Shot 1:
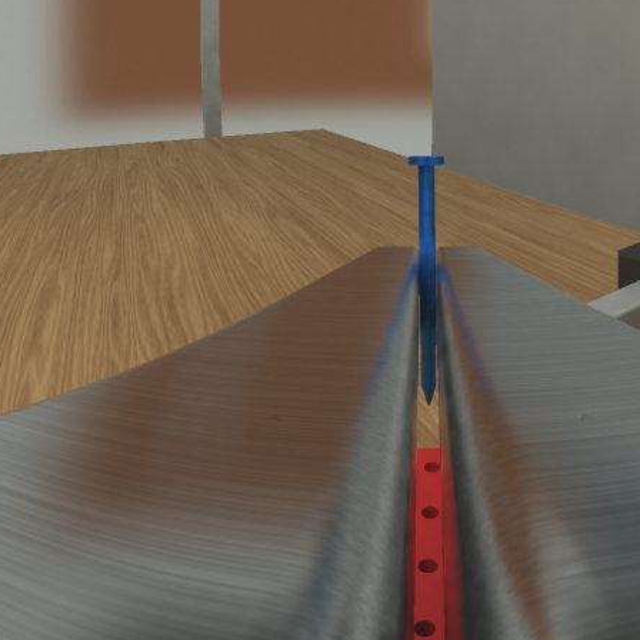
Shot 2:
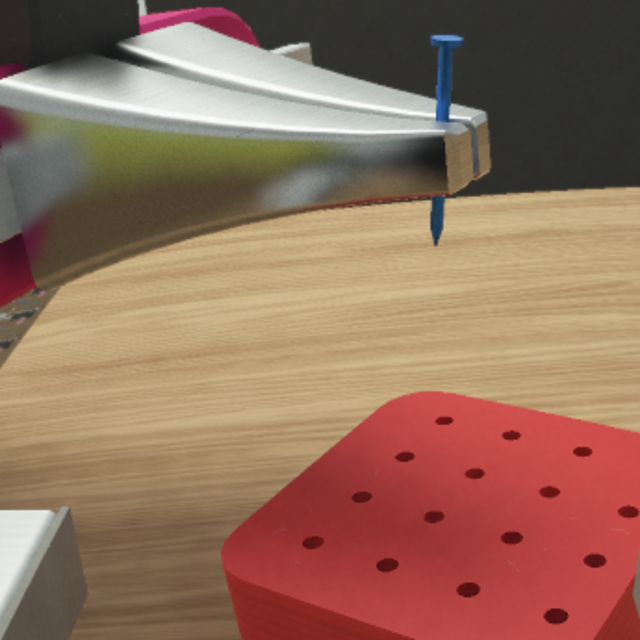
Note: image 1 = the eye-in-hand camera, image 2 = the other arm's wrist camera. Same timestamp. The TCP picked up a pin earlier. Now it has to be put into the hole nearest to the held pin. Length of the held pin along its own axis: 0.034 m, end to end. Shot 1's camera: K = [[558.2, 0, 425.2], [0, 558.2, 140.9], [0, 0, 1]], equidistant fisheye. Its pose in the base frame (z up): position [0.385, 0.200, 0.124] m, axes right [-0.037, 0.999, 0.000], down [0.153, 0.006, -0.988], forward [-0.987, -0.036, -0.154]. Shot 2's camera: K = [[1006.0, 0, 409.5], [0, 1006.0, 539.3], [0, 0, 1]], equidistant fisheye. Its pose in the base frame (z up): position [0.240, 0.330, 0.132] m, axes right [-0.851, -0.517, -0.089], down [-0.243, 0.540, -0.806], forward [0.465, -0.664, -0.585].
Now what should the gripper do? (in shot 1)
Tilt the pin's rear end 8° to the near side, pivoting on its tip. Move the pin 4.2 mm to the far side. Then slide it straight in.
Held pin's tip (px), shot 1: (428, 404)
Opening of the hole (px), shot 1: (427, 565)
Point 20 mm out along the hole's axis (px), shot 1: (427, 496)
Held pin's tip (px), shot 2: (435, 246)
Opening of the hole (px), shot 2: (474, 473)
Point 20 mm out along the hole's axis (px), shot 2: (468, 374)
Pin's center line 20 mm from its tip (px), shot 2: (442, 128)
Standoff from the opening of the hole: 42.7 mm
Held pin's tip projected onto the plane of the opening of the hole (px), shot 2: (453, 469)
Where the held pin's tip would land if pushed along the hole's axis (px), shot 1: (428, 583)
